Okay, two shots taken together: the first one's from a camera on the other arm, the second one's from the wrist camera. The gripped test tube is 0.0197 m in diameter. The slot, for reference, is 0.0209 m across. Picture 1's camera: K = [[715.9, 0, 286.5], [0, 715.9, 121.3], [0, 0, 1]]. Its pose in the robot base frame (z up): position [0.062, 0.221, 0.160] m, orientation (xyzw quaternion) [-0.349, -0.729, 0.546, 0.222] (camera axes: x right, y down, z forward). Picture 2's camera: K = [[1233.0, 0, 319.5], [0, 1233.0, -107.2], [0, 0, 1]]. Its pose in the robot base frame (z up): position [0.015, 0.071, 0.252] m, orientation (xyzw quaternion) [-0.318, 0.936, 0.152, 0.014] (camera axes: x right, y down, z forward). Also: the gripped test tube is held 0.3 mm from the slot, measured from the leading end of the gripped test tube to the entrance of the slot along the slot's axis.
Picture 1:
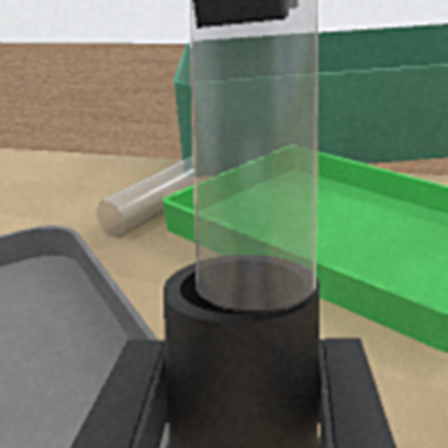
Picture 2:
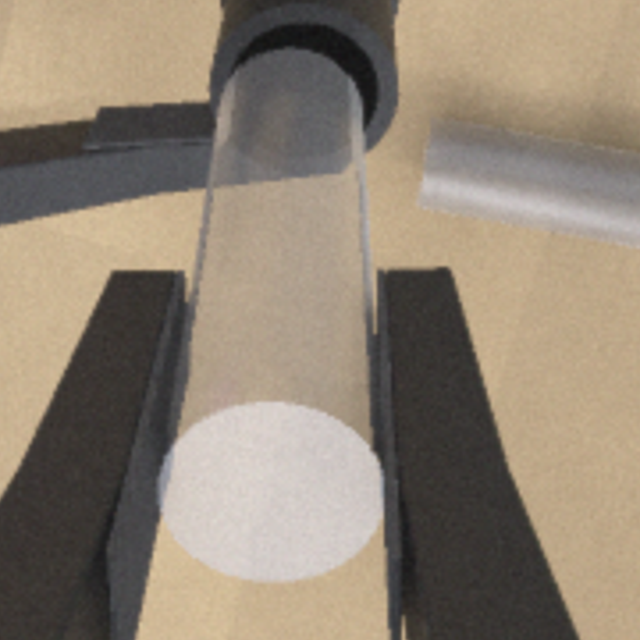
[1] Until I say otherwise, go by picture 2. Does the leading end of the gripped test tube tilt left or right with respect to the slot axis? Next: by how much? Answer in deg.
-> left, 0.9°

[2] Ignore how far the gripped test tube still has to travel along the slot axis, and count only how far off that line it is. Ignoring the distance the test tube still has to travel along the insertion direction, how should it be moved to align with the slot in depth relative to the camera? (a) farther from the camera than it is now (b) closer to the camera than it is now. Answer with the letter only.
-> b

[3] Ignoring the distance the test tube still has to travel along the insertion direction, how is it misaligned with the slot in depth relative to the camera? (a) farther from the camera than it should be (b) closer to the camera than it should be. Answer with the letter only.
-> a
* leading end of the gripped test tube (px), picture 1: (256, 288)
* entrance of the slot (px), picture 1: (241, 285)
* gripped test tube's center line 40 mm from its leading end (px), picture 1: (254, 47)
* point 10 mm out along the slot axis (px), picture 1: (241, 229)
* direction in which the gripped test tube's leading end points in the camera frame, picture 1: [0.00, 0.98, 0.19]
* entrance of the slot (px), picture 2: (303, 91)
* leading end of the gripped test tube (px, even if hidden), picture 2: (291, 109)
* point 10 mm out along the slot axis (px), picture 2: (301, 127)
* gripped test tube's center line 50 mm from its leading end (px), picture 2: (278, 352)
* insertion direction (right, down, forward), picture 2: [0.02, -0.32, 0.95]
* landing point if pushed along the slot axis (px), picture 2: (291, 108)
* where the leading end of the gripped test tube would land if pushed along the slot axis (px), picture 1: (256, 290)

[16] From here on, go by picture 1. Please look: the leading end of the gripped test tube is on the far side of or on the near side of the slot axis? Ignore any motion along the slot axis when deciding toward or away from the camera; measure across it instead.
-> near side

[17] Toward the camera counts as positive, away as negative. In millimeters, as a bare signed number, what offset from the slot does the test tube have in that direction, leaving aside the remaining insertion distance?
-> 2.2
